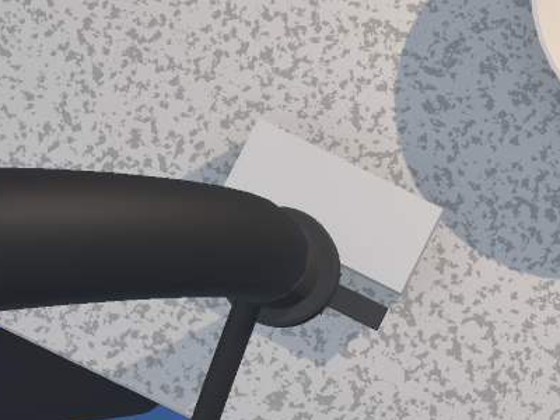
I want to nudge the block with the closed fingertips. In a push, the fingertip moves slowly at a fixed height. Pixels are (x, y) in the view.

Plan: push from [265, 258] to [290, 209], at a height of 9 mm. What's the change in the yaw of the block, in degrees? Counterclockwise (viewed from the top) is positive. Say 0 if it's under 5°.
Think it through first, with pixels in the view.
In the view, it goes mostly up.
The center of mass is at [331, 208].
The push's line passes left of the center of mass.
Pushing up, left of the center of mass, turns it clockwise.
Answer: -14
